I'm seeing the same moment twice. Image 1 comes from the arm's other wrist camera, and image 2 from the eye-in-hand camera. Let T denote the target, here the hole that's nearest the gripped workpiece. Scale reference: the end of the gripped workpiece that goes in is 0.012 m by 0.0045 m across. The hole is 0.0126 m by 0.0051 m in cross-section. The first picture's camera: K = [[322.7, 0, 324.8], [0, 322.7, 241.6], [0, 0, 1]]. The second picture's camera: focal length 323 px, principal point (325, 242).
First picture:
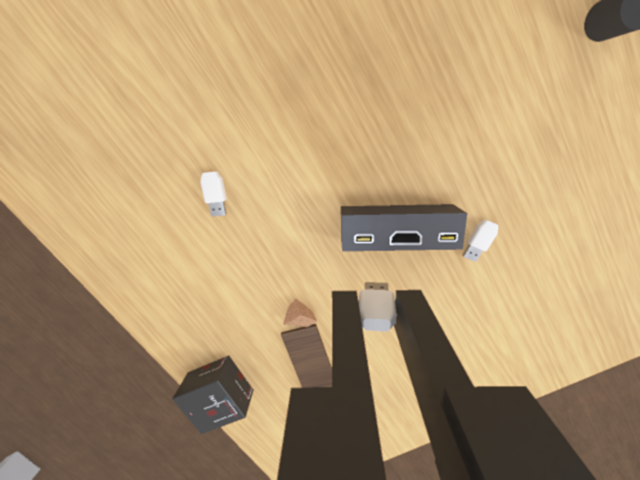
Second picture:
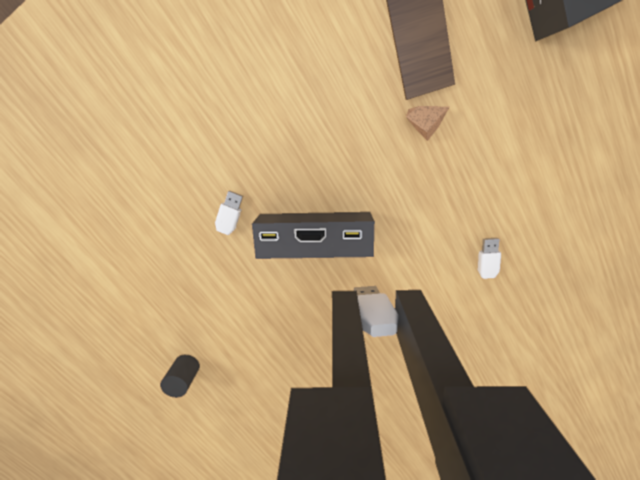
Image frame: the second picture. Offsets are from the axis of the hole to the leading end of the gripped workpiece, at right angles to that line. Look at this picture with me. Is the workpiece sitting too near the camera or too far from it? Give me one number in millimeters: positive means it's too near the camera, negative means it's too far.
-3.1 mm

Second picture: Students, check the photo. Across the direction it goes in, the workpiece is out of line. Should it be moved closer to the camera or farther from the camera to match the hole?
Closer

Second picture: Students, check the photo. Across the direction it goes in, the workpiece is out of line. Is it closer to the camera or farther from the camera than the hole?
Farther

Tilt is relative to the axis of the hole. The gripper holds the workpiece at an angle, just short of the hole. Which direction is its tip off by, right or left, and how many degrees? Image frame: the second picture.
Left, 7.0 degrees

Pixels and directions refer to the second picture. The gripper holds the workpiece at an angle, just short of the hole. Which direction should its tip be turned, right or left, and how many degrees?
Right, 7.0 degrees

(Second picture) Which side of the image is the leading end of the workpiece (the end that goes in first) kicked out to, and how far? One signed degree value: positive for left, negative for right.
7.0°
